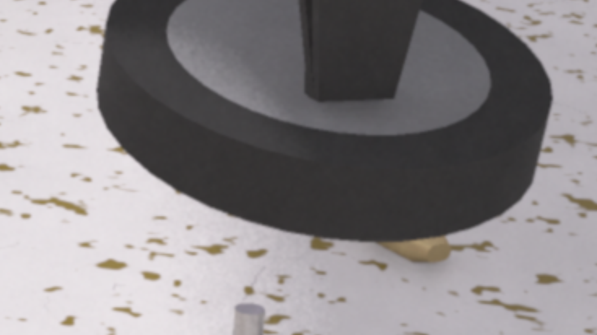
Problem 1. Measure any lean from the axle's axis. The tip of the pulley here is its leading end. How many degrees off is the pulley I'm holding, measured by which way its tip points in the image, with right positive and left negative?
-5°
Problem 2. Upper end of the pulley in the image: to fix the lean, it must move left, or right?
left
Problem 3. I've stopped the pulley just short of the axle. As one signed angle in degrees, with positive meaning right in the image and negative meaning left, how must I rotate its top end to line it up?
-5°
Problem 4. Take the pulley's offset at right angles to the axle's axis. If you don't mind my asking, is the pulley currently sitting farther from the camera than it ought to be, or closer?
farther
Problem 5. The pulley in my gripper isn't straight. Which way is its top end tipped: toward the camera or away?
Toward the camera.
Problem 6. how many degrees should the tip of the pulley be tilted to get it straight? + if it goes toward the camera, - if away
+11°
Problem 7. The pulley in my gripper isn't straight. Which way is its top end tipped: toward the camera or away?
Toward the camera.
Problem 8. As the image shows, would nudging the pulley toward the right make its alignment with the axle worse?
Yes
